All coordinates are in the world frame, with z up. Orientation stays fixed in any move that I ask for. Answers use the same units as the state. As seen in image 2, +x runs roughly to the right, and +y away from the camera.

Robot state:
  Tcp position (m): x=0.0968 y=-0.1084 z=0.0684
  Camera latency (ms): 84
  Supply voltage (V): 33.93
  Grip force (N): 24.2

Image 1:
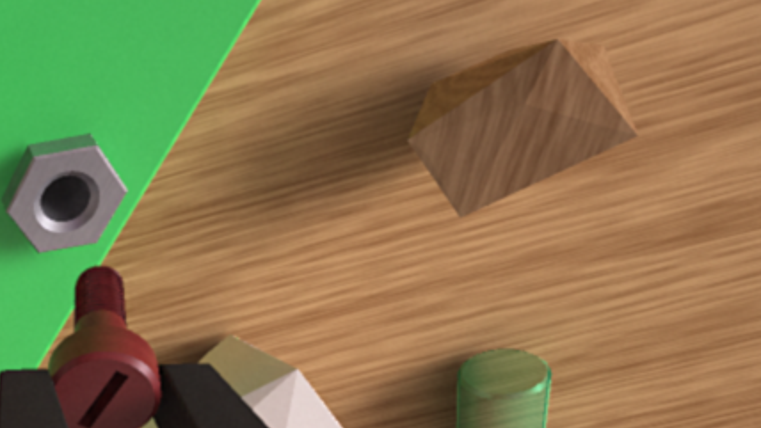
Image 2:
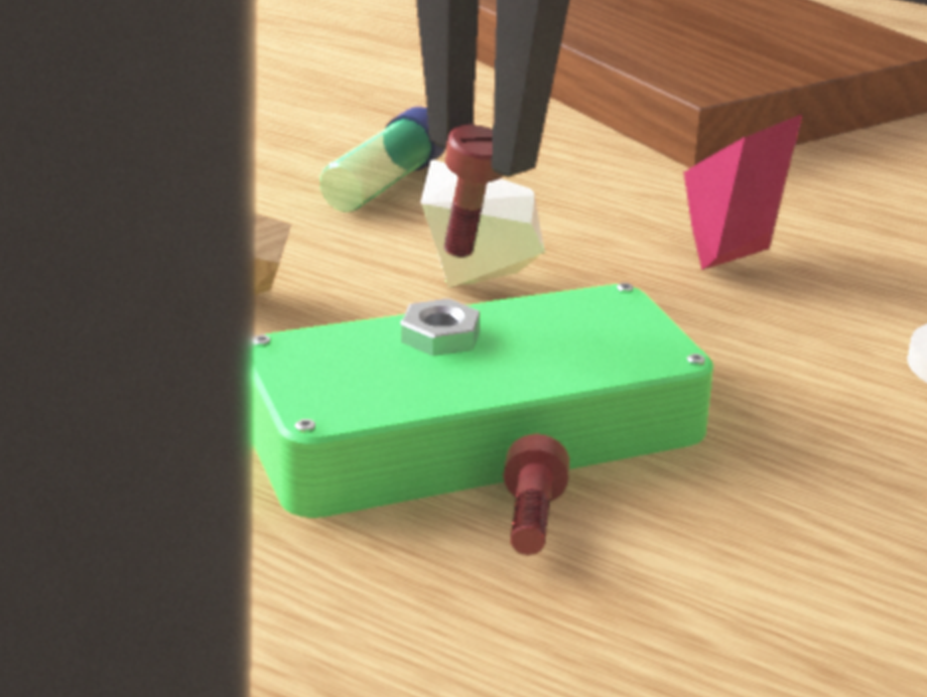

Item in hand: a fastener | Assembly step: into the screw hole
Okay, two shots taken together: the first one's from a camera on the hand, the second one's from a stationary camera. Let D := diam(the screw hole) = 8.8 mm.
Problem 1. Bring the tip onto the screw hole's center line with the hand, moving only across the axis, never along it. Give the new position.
x=0.0936 y=-0.1165 z=0.0684
